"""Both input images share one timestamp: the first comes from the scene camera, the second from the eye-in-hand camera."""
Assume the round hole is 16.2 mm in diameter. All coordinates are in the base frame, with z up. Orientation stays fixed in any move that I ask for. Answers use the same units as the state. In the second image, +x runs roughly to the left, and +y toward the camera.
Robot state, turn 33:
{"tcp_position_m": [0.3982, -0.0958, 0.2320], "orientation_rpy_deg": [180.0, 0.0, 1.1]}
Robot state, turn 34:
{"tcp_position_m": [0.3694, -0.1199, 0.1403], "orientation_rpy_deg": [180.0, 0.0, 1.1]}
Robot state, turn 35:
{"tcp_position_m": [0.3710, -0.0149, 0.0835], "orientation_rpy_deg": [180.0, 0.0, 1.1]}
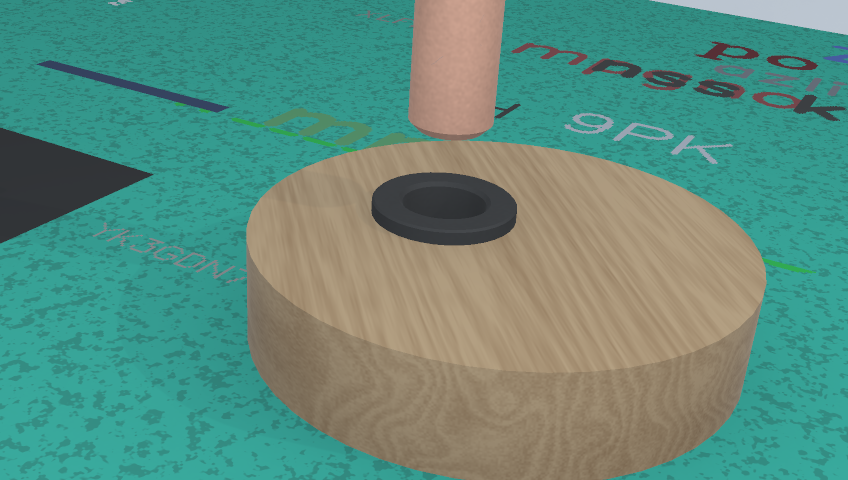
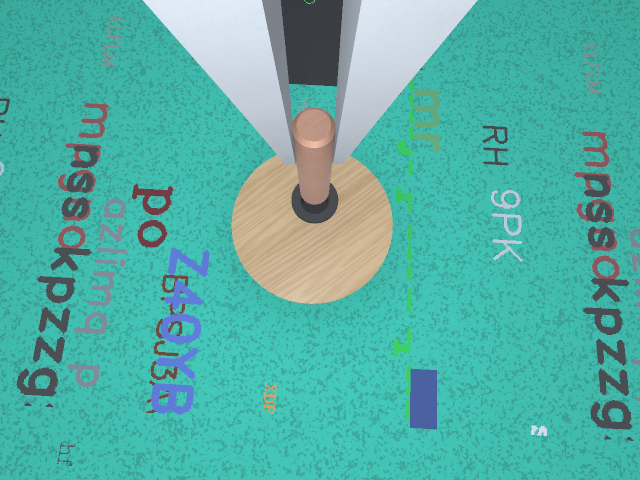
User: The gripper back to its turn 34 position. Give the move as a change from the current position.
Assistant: [-0.0016, -0.1050, 0.0568]
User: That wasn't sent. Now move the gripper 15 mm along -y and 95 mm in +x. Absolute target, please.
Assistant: [0.4660, -0.0299, 0.0835]
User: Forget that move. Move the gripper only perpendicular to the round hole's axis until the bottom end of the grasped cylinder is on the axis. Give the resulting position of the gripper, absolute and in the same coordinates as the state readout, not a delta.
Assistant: [0.3710, -0.0149, 0.0835]
